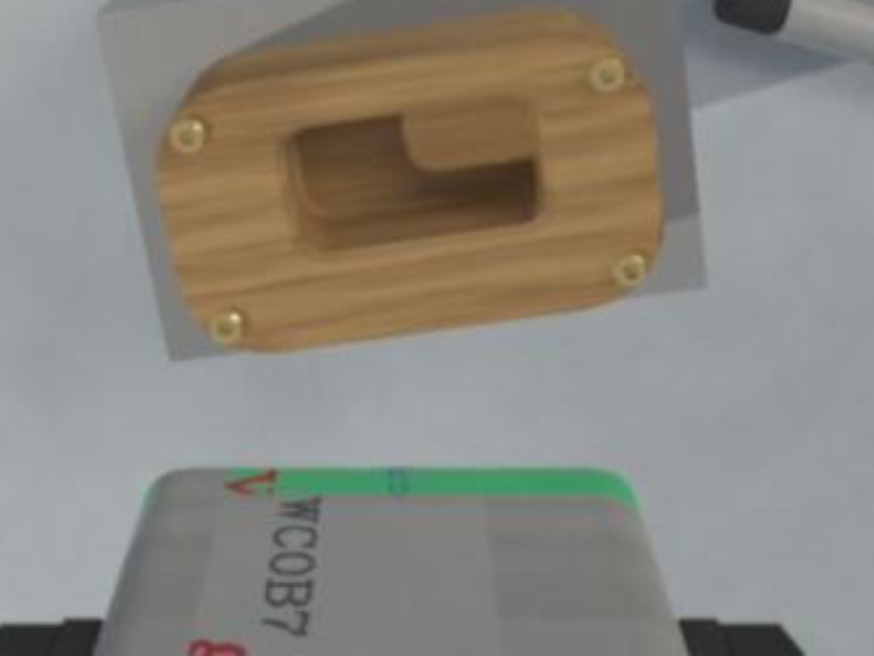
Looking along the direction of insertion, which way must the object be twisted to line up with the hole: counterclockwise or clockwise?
counterclockwise

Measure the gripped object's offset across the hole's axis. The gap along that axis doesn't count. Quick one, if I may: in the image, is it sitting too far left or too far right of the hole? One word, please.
left

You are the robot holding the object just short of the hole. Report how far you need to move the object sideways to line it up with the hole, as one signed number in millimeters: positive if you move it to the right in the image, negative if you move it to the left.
+3.2 mm

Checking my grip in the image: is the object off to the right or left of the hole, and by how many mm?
Left, 3.2 mm

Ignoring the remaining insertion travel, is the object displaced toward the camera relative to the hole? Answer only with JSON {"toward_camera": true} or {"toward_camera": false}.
{"toward_camera": true}
